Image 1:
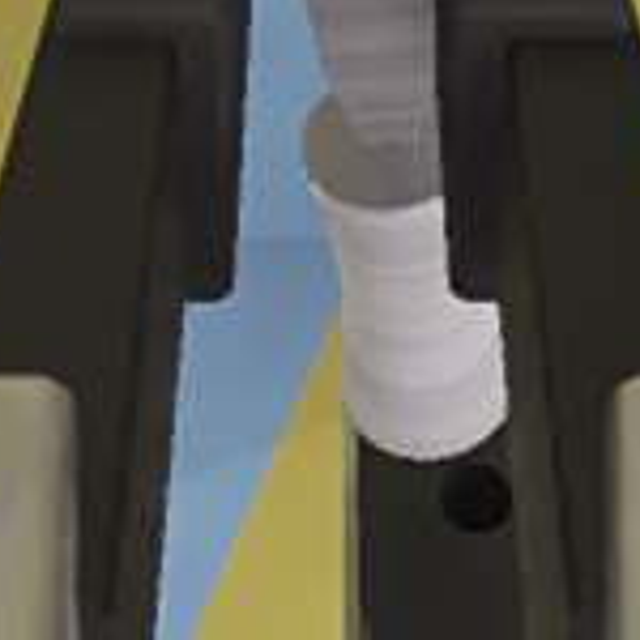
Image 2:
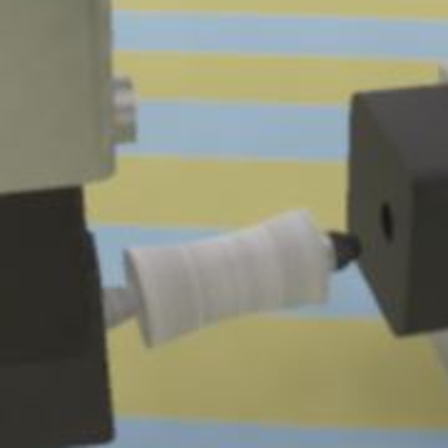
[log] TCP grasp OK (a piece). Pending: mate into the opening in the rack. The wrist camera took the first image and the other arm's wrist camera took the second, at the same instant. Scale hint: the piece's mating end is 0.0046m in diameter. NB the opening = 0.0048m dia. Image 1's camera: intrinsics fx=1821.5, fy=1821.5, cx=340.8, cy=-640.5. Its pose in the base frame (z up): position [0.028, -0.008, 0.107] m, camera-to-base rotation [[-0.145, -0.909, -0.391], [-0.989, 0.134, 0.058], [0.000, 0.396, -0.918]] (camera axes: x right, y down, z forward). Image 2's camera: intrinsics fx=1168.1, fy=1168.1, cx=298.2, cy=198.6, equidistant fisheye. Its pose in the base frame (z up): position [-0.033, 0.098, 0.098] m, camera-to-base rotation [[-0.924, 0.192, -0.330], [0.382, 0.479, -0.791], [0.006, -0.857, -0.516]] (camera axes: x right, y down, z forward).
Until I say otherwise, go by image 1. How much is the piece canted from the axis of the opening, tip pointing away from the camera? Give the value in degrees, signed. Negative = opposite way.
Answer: -1

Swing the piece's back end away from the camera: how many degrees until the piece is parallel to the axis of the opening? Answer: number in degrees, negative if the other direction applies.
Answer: -1

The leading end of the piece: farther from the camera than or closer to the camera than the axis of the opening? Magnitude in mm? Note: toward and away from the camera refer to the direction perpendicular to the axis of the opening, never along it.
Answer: 1 mm farther

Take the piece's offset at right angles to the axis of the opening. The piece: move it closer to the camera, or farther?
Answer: Closer

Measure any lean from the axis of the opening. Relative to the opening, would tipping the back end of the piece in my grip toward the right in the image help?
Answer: Yes
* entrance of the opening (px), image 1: (475, 497)
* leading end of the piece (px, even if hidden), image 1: (438, 439)
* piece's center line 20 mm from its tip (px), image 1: (402, 201)
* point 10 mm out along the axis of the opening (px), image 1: (480, 388)
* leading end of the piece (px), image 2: (357, 245)
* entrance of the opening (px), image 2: (387, 222)
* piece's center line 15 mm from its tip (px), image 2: (228, 277)
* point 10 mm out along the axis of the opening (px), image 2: (300, 233)
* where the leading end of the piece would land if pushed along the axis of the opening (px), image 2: (393, 240)
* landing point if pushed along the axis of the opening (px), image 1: (437, 483)

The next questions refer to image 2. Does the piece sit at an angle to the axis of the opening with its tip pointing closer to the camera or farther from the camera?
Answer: farther

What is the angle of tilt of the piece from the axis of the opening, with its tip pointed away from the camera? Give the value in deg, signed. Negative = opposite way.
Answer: 5
